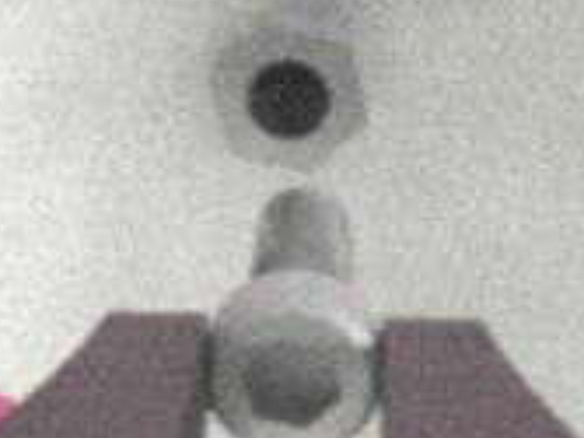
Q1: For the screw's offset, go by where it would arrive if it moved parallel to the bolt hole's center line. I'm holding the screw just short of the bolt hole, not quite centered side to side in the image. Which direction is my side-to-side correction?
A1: Leftward.

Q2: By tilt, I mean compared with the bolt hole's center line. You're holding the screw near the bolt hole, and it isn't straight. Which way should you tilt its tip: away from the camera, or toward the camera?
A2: toward

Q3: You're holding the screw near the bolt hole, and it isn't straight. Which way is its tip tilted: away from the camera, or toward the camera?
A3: away

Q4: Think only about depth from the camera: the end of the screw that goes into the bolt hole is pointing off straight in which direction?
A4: Away from the camera
